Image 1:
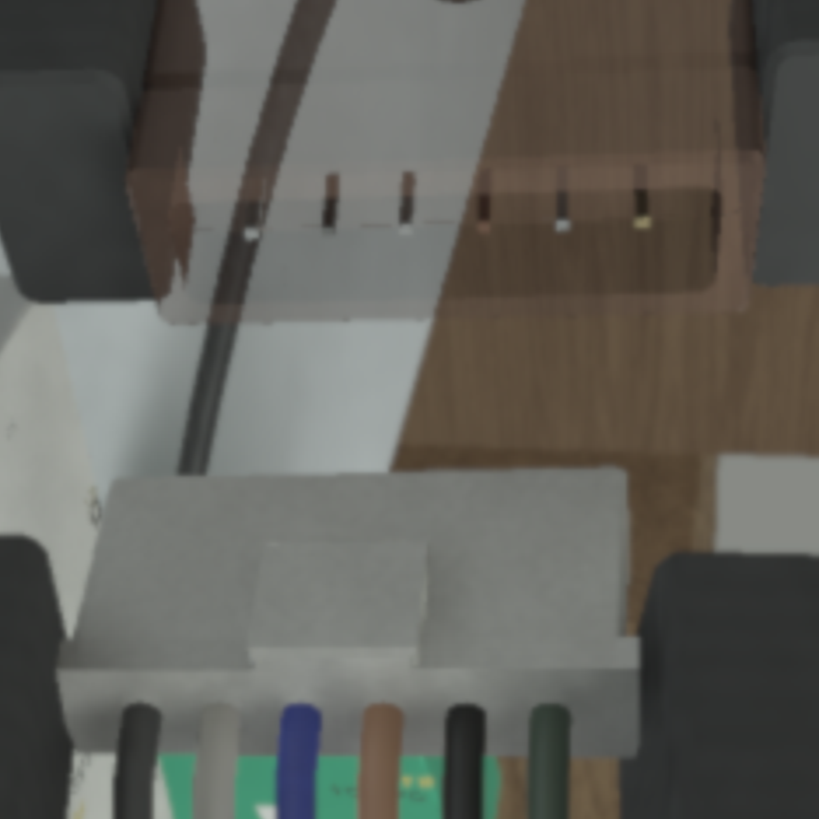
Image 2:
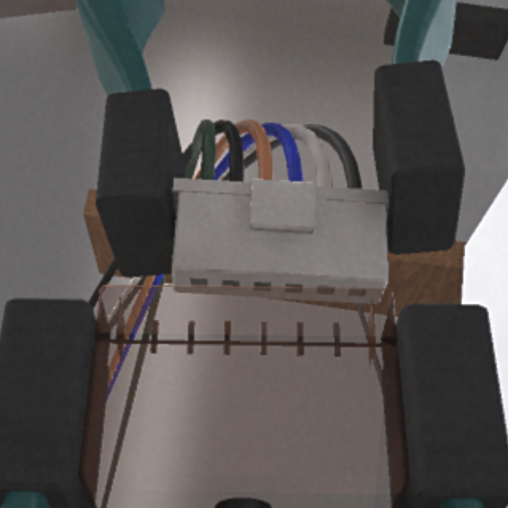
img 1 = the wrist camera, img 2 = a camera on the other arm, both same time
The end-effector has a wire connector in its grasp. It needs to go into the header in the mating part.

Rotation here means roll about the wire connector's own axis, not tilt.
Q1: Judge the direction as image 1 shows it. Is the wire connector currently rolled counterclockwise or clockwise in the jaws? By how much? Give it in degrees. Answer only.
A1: 8 degrees counterclockwise

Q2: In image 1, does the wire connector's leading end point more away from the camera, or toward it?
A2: away
